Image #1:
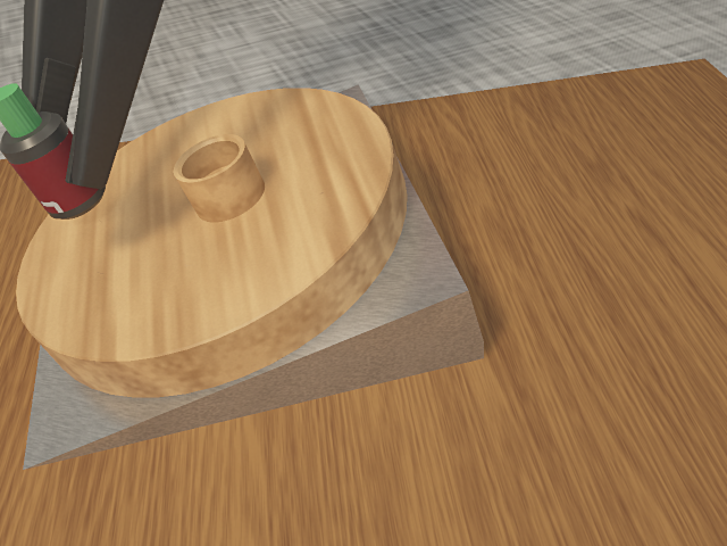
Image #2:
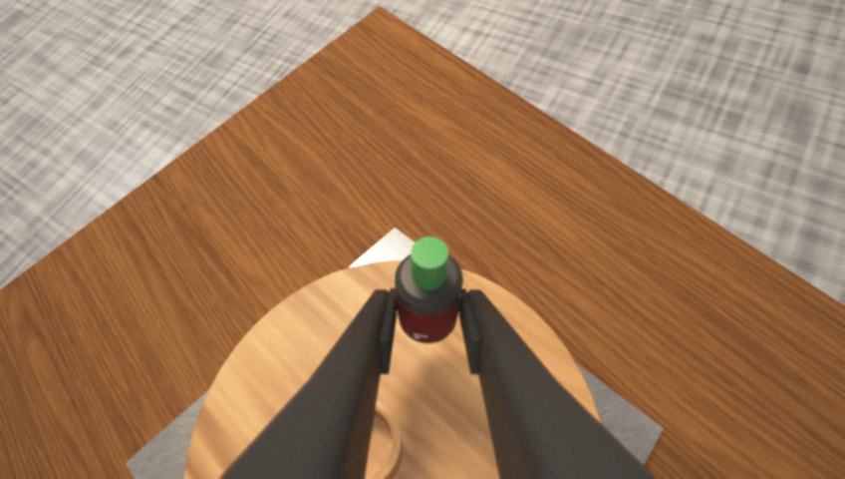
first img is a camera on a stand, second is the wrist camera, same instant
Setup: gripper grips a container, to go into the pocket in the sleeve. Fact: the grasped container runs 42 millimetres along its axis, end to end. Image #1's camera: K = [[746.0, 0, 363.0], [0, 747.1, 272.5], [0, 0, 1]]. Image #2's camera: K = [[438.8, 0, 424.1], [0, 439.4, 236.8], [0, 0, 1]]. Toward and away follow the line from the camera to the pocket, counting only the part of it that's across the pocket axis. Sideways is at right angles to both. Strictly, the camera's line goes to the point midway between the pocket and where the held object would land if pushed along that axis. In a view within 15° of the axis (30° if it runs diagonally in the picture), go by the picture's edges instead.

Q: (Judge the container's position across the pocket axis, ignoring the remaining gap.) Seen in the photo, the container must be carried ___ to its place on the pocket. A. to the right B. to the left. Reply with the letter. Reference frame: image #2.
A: B

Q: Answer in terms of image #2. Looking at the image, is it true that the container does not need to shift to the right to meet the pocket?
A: Yes

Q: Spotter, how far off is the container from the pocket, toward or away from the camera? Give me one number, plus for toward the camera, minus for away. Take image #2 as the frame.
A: -33 mm
